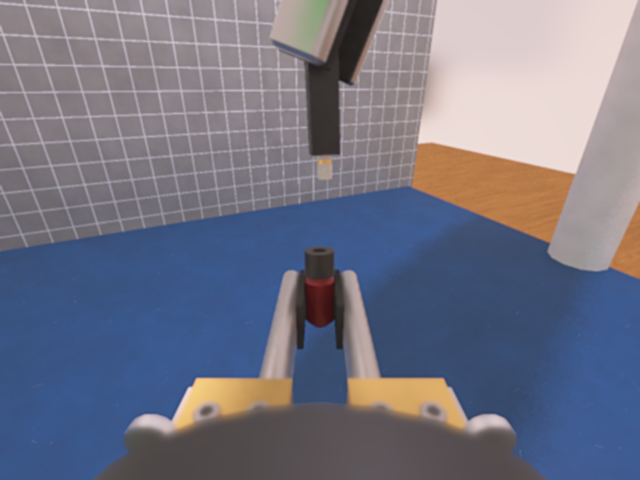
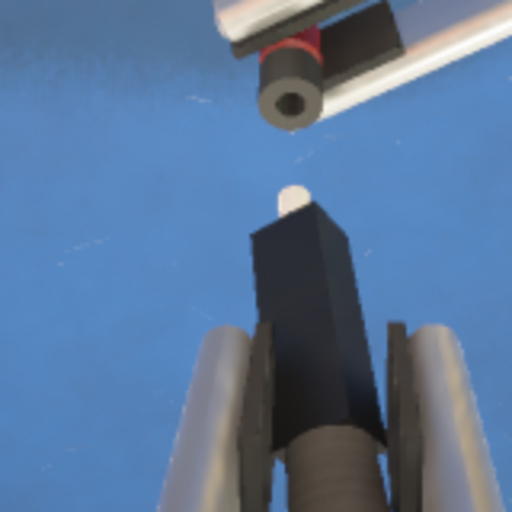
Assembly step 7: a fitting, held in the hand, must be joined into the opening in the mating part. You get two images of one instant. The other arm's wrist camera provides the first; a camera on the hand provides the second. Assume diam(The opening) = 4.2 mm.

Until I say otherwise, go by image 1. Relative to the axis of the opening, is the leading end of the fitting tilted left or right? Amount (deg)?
2 deg right
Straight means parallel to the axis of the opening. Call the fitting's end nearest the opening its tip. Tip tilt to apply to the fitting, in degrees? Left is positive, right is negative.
+2°
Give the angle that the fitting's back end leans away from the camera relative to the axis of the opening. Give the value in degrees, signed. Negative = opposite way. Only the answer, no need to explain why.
-4
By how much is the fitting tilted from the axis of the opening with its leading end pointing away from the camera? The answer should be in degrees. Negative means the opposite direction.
4
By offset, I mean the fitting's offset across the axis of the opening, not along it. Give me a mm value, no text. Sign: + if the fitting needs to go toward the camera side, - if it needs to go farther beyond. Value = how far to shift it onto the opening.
-0.9
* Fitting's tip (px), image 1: (325, 178)
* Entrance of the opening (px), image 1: (319, 250)
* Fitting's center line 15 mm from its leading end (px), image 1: (322, 120)
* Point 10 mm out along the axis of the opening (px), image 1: (318, 217)
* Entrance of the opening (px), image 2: (291, 104)
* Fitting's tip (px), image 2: (294, 197)
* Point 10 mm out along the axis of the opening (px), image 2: (292, 151)
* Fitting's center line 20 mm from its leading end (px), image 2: (311, 323)
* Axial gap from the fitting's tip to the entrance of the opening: 0.0209 m
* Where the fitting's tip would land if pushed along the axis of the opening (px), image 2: (291, 93)
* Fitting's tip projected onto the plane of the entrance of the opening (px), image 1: (325, 251)
